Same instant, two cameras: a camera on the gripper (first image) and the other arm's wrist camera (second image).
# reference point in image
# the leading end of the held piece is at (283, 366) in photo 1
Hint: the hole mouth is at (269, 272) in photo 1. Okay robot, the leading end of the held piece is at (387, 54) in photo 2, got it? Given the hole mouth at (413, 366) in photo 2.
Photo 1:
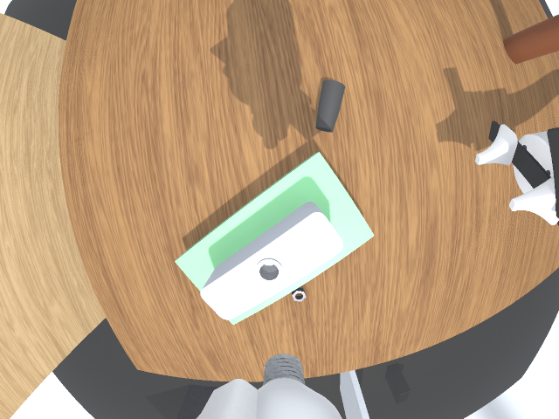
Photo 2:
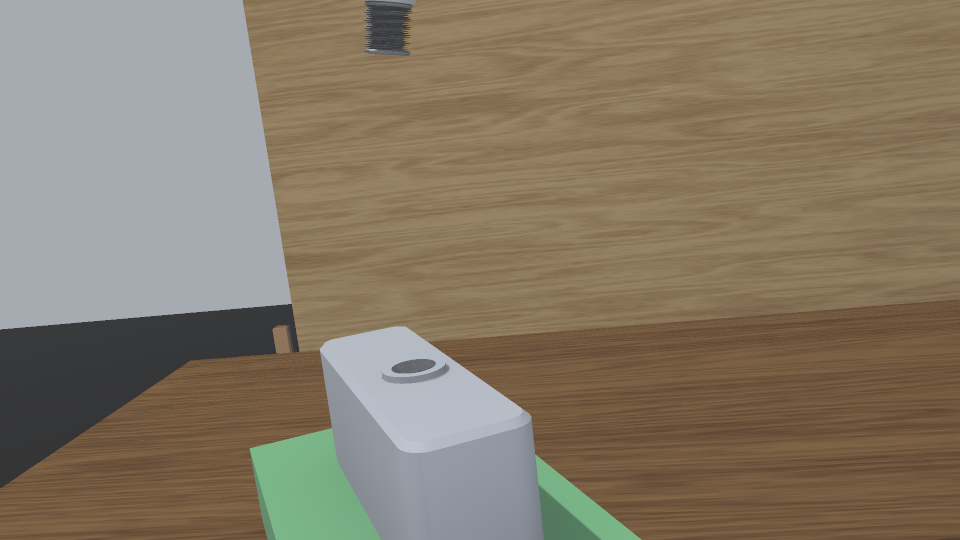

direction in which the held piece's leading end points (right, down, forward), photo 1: [0.00, -0.01, 1.00]
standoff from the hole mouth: 84.1 mm
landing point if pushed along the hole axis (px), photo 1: (283, 261)
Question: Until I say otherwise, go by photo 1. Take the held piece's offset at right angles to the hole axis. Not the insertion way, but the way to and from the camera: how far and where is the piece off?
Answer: 8.4 mm too close to the camera
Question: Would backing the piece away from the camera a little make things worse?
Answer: No
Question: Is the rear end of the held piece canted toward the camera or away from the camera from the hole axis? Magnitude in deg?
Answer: 11° toward
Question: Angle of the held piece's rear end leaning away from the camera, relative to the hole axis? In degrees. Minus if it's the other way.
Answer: -11
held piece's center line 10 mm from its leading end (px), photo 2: (388, 12)
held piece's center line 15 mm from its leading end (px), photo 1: (284, 400)
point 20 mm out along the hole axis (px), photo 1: (266, 287)
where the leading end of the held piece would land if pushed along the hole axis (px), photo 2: (429, 377)
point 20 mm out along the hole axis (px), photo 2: (404, 297)
